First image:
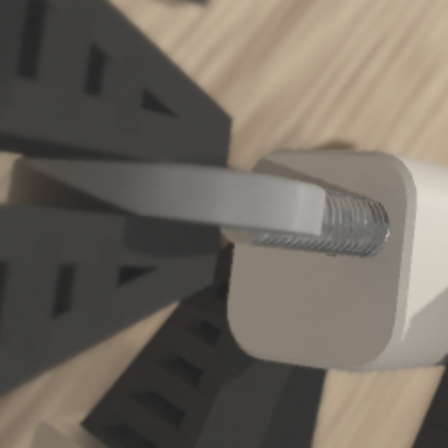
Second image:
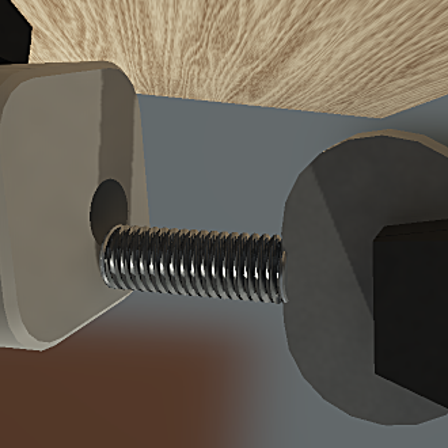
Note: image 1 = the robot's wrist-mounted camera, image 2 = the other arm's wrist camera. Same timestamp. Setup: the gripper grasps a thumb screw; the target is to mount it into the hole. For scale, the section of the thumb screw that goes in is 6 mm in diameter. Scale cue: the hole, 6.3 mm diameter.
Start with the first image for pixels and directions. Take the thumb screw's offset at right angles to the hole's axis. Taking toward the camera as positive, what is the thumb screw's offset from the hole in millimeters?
3.9 mm
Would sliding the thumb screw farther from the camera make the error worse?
No
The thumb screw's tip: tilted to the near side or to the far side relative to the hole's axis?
far side
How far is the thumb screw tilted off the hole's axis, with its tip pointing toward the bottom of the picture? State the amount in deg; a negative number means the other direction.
1
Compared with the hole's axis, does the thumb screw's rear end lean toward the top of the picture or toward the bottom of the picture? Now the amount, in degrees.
up, 1 deg
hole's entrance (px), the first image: (336, 224)
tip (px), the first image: (366, 228)
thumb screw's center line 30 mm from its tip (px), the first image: (116, 189)
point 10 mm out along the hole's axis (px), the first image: (264, 216)
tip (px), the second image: (115, 256)
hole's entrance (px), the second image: (109, 213)
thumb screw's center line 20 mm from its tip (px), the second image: (326, 272)
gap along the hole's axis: 0.3 mm
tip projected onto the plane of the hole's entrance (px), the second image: (112, 256)
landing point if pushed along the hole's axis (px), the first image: (367, 228)
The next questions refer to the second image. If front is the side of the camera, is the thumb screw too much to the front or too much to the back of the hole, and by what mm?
Too much to the back, 1.0 mm.
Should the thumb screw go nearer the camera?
Yes
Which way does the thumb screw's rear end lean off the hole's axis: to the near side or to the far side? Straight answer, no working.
far side
